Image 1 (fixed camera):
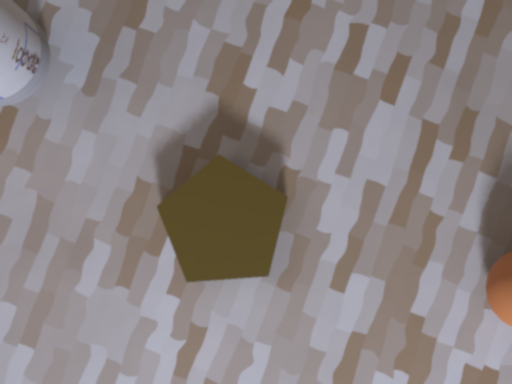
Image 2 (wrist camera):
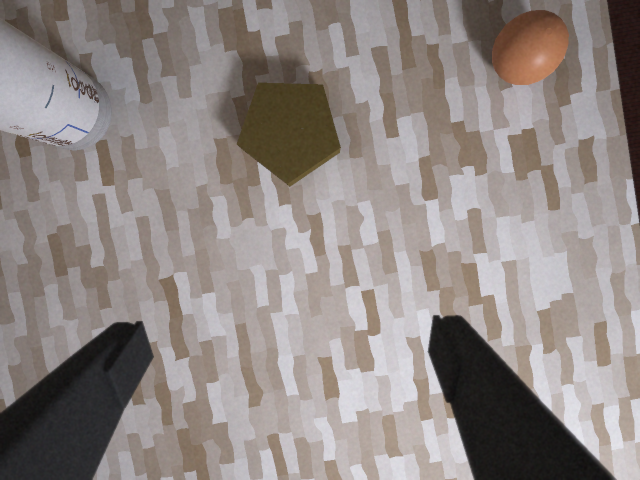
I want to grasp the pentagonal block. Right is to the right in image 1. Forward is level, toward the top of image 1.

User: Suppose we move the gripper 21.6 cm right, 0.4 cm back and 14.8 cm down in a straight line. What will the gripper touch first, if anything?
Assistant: Nothing
